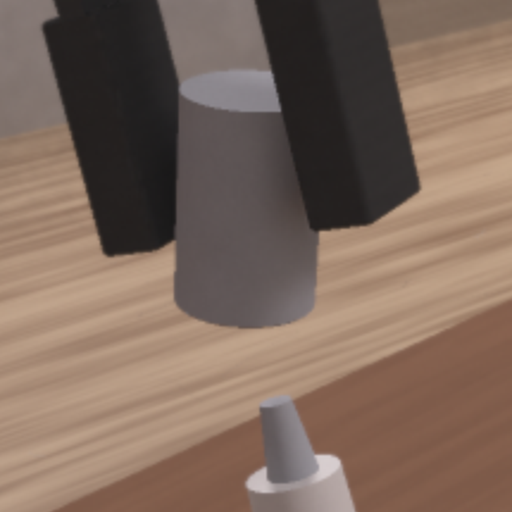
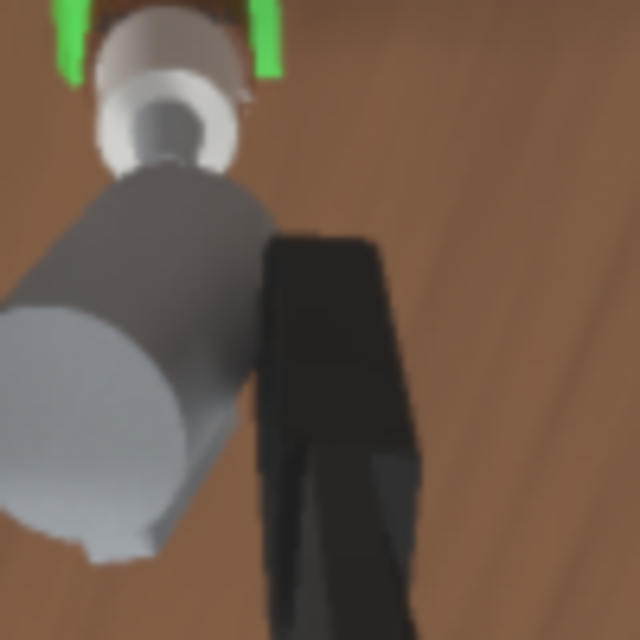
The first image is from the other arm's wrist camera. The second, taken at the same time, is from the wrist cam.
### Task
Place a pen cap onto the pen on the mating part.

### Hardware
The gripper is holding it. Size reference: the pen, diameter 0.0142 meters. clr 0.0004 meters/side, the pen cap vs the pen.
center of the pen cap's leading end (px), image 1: (244, 301)
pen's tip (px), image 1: (275, 401)
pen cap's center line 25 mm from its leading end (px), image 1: (252, 115)
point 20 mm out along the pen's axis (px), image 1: (238, 255)
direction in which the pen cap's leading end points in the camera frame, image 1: [-0.04, 0.92, 0.39]
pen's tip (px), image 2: (167, 178)
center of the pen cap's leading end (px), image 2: (186, 263)
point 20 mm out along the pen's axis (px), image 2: (165, 281)
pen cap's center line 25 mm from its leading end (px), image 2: (79, 404)
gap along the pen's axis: 13.4 mm
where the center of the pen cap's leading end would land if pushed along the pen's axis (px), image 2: (186, 195)
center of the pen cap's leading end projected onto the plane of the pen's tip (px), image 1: (269, 397)
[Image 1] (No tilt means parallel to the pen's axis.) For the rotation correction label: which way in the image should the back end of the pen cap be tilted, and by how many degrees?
Left, 15°
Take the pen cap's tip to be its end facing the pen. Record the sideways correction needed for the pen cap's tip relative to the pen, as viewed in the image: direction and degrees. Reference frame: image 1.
Right, 15°
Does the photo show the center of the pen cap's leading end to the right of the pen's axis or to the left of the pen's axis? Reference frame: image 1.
left
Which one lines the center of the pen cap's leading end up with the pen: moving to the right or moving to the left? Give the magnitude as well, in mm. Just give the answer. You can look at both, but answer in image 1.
right, 0.7 mm
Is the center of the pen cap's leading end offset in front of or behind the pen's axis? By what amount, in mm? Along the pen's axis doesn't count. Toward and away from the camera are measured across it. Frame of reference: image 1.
behind, 2.2 mm
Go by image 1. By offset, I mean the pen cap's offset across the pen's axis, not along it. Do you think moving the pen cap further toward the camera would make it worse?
No
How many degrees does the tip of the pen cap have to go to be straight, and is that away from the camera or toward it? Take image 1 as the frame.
10°, toward the camera
